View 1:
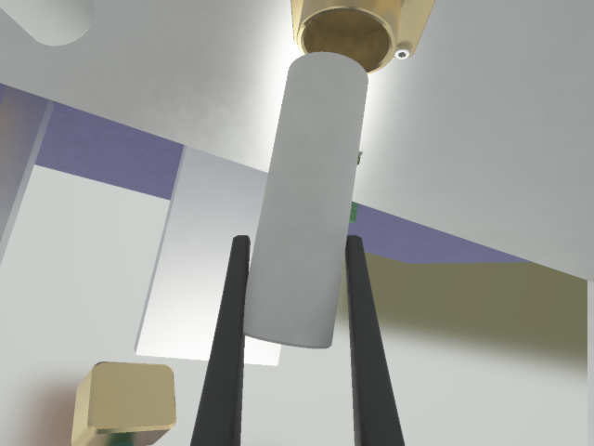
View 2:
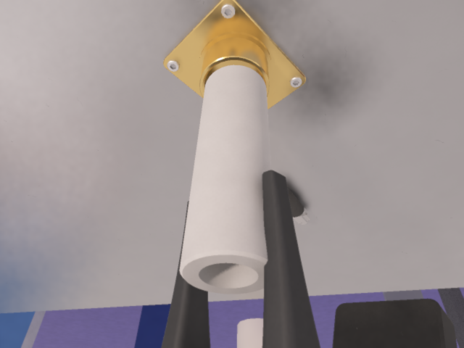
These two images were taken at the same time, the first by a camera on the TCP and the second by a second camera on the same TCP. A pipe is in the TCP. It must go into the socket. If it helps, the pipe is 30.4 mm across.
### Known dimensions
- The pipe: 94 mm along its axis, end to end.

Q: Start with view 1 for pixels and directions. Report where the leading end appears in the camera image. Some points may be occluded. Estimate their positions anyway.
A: (327, 79)
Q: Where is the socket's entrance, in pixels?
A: (345, 47)
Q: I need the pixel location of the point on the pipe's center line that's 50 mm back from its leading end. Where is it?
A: (306, 207)
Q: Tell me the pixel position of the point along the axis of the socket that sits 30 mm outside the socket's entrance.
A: (333, 120)
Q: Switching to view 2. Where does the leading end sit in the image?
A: (235, 92)
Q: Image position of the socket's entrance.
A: (234, 88)
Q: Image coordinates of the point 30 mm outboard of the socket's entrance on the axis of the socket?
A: (232, 126)
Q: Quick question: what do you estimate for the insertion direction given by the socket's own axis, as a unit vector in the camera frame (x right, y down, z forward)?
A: [0.03, -0.76, 0.65]
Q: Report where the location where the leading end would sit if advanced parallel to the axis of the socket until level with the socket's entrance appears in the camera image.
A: (236, 78)
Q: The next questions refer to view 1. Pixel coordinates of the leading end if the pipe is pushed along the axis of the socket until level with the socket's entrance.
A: (332, 52)
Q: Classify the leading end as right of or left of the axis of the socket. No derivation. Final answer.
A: left
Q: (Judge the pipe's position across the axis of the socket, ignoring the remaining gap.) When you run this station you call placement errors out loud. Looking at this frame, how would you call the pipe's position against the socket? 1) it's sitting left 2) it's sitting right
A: 1
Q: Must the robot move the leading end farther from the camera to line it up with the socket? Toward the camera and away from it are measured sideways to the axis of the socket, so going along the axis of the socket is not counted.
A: no
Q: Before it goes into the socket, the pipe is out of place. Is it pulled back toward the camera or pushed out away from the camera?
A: Pushed out
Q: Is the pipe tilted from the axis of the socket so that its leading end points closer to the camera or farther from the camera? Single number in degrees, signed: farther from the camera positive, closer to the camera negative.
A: 0.0
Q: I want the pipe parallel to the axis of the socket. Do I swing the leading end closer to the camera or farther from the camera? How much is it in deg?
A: 0.0°
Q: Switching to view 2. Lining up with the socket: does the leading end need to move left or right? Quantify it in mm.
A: left, 0.7 mm
